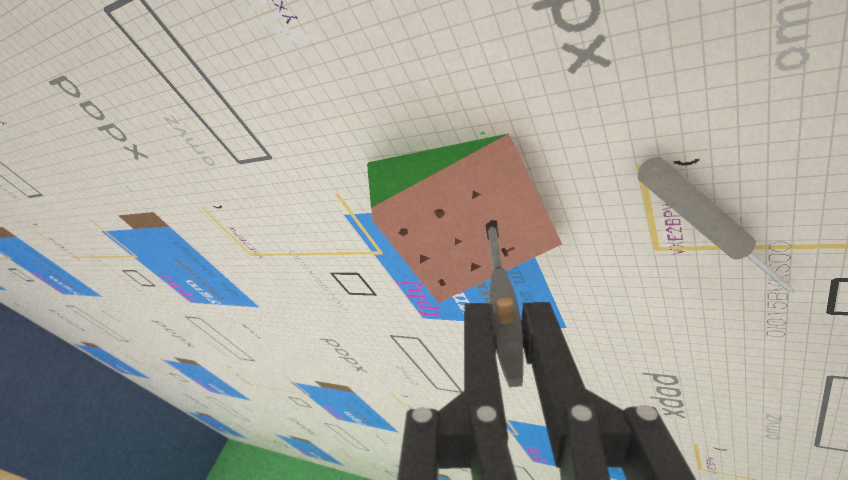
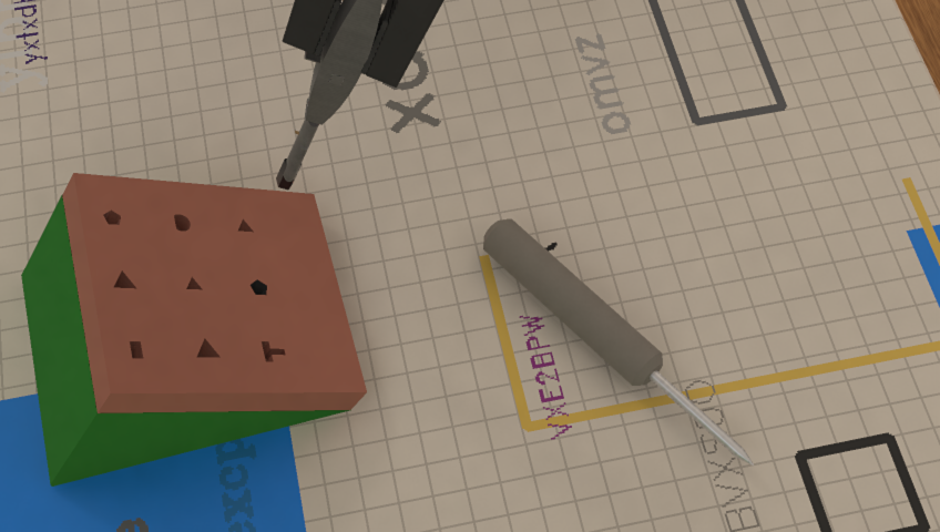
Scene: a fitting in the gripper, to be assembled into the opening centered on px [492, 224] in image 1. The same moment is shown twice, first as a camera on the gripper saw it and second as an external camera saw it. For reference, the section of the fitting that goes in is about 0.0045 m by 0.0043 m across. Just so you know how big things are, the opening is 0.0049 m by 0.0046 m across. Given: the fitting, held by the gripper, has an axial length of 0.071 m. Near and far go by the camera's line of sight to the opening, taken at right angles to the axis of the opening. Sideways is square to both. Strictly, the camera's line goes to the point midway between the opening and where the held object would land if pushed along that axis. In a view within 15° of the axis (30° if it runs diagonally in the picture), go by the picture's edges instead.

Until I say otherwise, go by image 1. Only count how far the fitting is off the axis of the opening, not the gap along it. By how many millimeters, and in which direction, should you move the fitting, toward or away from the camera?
17 mm away from the camera
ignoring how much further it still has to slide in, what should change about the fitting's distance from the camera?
make it farther
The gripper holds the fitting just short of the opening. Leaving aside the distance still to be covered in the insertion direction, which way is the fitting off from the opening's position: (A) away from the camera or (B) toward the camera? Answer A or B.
B
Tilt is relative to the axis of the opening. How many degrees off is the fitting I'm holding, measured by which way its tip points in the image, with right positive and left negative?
8°
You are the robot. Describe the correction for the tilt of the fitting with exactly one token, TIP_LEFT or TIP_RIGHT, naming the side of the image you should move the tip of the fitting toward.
TIP_LEFT
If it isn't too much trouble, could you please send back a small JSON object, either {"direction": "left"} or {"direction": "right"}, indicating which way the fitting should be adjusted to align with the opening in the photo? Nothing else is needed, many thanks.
{"direction": "right"}
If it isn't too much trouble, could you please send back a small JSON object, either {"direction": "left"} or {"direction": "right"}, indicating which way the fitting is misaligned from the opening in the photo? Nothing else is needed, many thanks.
{"direction": "left"}
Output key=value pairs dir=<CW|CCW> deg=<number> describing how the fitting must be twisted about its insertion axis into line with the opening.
dir=CCW deg=19
